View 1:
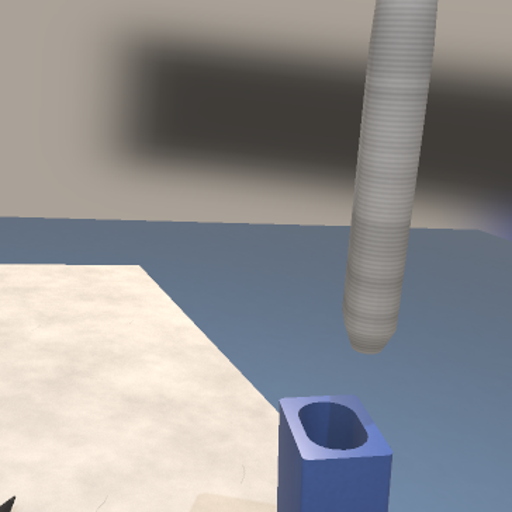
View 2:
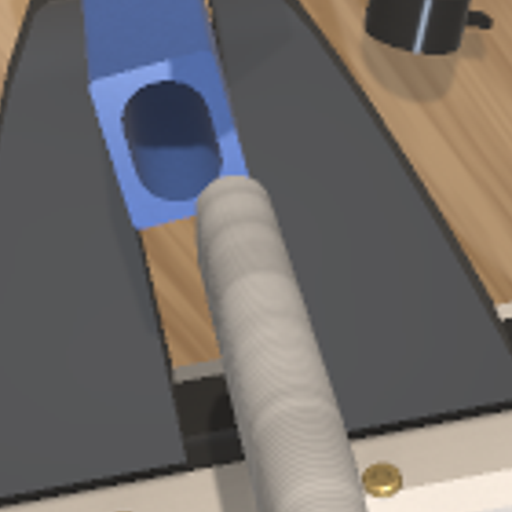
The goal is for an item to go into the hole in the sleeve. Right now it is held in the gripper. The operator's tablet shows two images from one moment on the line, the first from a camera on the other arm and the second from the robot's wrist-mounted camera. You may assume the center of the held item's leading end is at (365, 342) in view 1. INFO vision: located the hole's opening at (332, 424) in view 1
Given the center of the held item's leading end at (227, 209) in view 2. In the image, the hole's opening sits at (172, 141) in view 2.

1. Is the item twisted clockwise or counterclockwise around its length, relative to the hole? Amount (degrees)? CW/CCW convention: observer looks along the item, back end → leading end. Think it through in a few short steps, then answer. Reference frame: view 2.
Across its leading end, its midline runs from (205, 211) to (249, 207)
Matched to the hole, that would run from (205, 215) to (248, 203)
So it's rolled about 12° clockwise
Answer: 12° clockwise
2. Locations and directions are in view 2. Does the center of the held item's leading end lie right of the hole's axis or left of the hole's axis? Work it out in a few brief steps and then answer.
Leading end at (227, 209), hole at (172, 141)
Gap along the axis ≈ 13.9 mm
Pushed straight in, it lands at (212, 140)
Its miss has a component of 39.9 px right
Scale that way ≈ 9.62 px/mm
Offset = 39.9 / 9.62 = 4.1 mm
Answer: right
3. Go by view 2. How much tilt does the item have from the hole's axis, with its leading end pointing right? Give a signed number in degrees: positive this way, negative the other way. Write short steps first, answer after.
Leading end at (227, 209)
30 mm back along its center line: (283, 407)
If it were straight, that would be at (267, 399)
The difference has a component of 14.4 px right
At about 12.34 px/mm, that's 14.4 / 12.34 = 1.2 mm
Its back end leans asin(1.2 / 30) = 2° that way, so its leading end points left
Answer: -2
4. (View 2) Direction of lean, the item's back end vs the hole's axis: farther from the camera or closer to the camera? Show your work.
If it were straight, the item would be seen about 31° from end-on
It's seen about 33° from end-on
Its back end leans 33 - 31 = 2° farther from the camera, so its leading end points closer to the camera
Answer: farther
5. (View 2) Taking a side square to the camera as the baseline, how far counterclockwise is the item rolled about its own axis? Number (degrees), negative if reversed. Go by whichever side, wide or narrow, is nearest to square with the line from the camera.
-12
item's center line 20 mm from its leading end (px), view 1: (381, 210)
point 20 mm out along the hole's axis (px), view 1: (338, 302)
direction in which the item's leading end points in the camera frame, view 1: [-0.02, 0.94, 0.34]
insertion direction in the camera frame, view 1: [0.01, 0.95, 0.31]
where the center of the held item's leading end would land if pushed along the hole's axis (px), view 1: (360, 426)
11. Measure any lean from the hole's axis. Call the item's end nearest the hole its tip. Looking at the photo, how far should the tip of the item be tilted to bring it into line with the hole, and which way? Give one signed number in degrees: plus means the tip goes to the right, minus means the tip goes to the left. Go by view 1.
3°
